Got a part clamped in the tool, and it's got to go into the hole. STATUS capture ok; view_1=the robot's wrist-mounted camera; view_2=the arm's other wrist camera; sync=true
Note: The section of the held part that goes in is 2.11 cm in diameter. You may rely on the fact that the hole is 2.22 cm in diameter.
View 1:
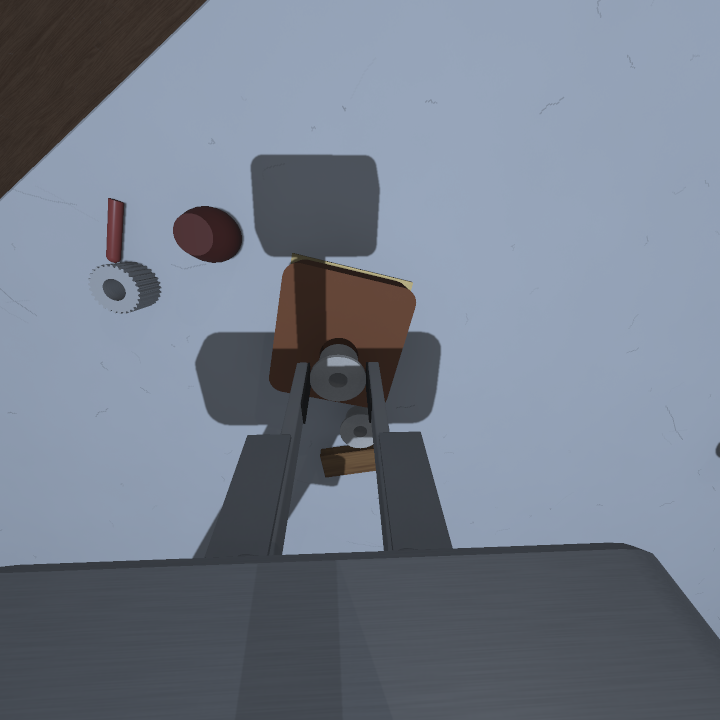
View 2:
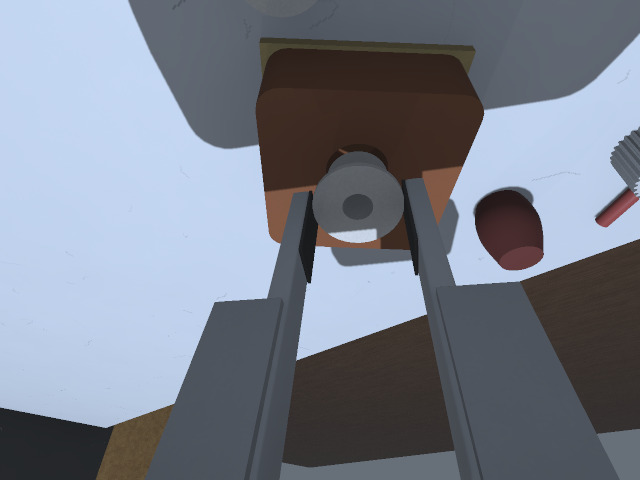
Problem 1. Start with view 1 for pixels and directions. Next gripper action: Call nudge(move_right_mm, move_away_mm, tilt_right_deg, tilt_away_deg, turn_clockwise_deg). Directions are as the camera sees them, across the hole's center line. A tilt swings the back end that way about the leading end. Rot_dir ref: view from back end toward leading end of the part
nudge(-0.1, -0.2, -2, -12, 0)
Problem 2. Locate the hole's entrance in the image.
(338, 356)
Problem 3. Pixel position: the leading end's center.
(338, 360)
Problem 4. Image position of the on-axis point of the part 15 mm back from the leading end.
(338, 377)
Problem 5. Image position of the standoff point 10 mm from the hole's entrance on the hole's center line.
(338, 363)
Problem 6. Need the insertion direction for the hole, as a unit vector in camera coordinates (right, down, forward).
[-0.03, -0.38, 0.92]
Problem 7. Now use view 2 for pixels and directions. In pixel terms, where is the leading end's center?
(357, 179)
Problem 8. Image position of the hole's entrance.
(356, 169)
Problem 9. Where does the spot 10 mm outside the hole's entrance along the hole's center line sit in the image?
(358, 188)
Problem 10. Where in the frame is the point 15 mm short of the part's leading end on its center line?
(357, 202)
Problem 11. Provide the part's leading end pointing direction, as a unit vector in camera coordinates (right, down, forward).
[0.08, -0.62, 0.78]
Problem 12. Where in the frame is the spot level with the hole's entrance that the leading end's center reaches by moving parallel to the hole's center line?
(356, 169)
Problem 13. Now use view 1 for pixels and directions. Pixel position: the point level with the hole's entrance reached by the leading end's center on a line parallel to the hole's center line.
(339, 356)
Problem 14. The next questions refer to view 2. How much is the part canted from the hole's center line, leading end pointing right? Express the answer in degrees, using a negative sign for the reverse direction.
+1.4
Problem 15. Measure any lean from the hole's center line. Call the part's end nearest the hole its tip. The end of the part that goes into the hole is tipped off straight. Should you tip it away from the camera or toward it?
toward
